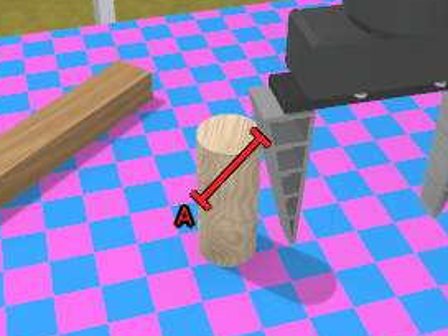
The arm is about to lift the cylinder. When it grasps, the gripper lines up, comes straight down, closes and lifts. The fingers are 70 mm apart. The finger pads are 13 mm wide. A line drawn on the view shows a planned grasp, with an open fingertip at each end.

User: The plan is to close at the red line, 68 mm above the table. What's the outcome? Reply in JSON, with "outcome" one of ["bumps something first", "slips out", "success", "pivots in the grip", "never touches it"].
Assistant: {"outcome": "success"}
